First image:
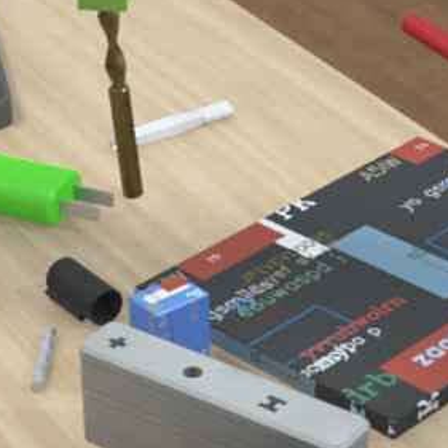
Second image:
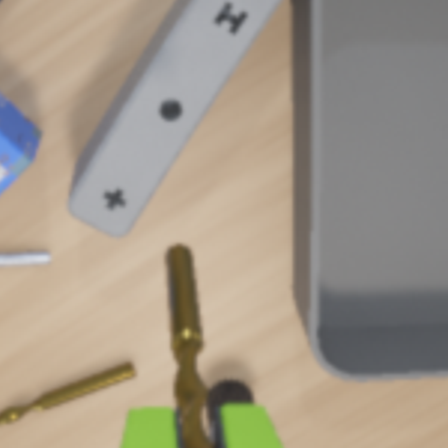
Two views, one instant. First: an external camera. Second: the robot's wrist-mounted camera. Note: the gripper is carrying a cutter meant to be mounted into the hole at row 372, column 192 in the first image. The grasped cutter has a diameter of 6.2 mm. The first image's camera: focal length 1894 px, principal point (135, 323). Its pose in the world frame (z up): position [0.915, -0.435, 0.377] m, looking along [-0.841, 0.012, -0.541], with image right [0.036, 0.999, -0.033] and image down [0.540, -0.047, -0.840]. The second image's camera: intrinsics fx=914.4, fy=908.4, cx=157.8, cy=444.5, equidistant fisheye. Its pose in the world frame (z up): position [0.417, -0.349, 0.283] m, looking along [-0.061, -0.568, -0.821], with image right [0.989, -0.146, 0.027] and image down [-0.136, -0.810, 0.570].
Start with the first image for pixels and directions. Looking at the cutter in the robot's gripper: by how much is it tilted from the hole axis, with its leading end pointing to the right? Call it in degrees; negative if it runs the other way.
5
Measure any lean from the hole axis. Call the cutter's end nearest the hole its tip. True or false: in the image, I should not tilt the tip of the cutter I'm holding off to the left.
False
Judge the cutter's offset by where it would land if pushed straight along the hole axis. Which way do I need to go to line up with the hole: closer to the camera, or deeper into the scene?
Closer to the camera.
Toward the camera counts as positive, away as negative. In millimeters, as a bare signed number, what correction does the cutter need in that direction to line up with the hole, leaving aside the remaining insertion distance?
3
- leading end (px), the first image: (133, 195)
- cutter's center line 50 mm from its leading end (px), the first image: (112, 42)
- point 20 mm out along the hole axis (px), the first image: (191, 319)
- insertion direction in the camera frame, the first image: [0.03, 0.84, 0.54]
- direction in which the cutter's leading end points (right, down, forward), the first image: [0.12, 0.84, 0.53]
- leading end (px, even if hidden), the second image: (178, 255)
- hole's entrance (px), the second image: (170, 110)
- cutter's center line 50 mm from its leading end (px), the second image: (191, 392)
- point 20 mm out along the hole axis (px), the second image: (174, 128)
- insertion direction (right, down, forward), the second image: [-0.03, -0.57, 0.82]
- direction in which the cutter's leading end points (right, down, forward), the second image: [-0.03, -0.64, 0.77]
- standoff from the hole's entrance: 63 mm
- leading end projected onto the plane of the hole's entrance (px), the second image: (167, 168)
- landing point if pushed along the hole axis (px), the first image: (140, 369)
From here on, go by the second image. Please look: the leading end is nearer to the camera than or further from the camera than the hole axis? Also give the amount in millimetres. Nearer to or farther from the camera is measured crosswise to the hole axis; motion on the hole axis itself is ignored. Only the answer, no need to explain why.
further, 17 mm
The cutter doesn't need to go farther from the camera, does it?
No, it doesn't.
